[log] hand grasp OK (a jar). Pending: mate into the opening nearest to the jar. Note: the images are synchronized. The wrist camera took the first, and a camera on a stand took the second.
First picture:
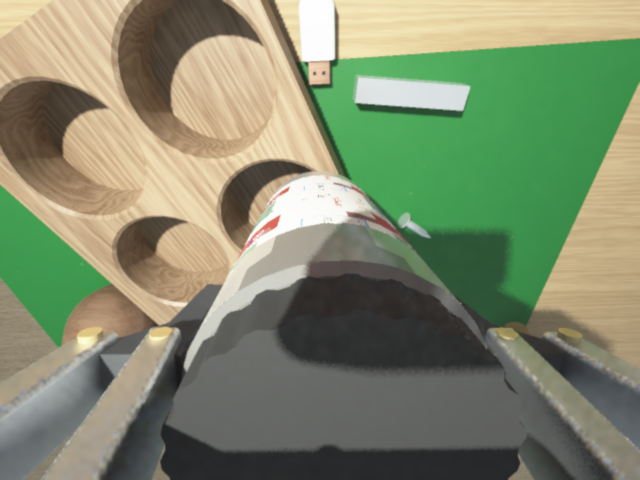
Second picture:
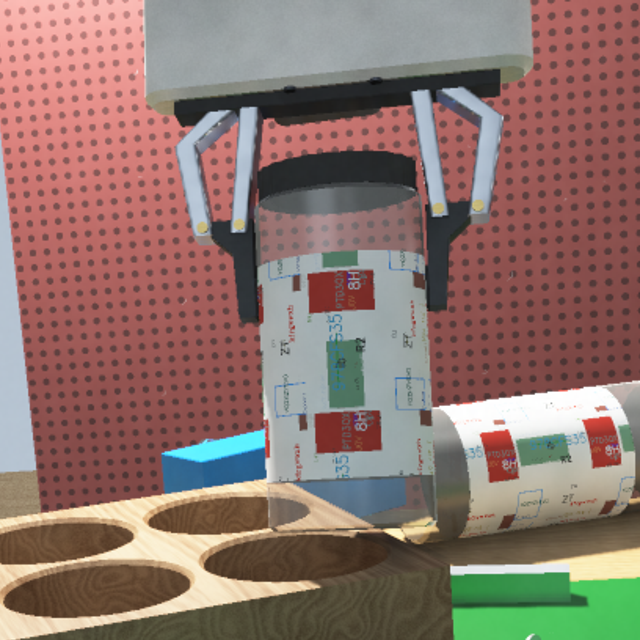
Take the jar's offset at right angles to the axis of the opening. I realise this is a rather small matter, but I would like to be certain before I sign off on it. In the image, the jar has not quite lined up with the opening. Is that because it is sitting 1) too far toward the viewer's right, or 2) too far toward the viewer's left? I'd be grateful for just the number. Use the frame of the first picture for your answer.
1
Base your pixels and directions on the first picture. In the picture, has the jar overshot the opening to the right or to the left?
It has overshot to the right.
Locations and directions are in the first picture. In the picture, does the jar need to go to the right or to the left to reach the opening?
It needs to go to the left.
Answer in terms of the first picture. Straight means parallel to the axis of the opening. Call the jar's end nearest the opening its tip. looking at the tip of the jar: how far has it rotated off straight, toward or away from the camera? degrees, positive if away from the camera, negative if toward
+14°
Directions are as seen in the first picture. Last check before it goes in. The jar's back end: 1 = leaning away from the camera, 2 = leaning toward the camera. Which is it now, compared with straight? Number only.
2
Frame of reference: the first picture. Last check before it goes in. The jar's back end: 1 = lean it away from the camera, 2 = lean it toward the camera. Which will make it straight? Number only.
1
